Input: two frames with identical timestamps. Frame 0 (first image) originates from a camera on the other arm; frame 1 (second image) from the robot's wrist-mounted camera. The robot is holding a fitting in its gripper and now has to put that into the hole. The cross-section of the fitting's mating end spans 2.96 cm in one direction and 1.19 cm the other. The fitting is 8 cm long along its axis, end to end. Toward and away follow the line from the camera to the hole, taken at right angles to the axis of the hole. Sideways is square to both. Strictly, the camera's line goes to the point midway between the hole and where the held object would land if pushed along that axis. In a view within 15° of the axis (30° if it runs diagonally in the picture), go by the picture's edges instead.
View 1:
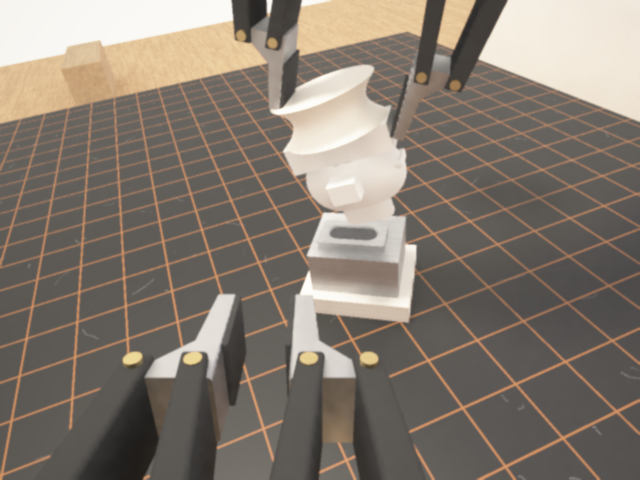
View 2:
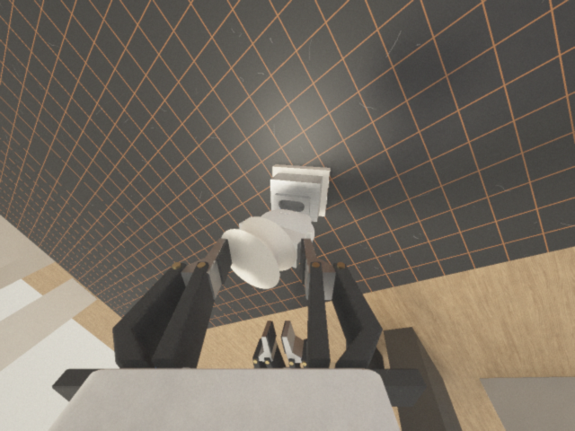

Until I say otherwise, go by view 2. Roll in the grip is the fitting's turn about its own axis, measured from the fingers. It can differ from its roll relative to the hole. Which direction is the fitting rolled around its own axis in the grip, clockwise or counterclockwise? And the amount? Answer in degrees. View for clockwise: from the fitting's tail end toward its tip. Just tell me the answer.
clockwise, 1°
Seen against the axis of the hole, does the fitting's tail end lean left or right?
left
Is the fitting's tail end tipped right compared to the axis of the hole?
no
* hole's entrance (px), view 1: (353, 232)
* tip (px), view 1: (371, 216)
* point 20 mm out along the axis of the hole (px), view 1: (351, 206)
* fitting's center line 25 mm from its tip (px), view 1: (357, 181)
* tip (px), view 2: (299, 217)
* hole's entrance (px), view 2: (291, 206)
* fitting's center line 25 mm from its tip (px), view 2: (286, 227)
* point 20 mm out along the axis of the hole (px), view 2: (286, 214)
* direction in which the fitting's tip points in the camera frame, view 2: [0.52, -0.38, 0.76]
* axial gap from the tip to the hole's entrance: 16 mm
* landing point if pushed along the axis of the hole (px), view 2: (301, 210)
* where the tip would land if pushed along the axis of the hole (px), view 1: (372, 237)
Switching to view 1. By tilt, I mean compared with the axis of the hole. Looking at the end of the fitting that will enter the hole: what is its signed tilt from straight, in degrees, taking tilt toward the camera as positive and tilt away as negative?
4°
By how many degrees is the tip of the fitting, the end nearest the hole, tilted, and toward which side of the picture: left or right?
16° to the right
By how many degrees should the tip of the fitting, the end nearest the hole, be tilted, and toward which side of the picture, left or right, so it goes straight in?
16° to the left
